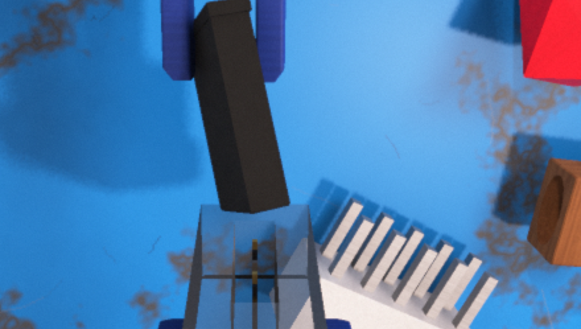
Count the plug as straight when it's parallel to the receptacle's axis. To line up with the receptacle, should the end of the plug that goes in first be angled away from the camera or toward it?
away

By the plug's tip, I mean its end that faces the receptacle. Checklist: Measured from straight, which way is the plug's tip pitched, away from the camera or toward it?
The tip is pitched 23° toward the camera.

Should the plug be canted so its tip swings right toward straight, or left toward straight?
Left

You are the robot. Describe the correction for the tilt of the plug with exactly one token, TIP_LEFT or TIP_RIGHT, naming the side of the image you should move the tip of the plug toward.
TIP_LEFT

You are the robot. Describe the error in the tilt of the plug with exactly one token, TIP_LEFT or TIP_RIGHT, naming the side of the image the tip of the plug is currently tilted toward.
TIP_RIGHT

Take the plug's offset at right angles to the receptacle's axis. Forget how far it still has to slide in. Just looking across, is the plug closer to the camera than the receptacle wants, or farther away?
farther away

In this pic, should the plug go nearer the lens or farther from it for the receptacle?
Nearer
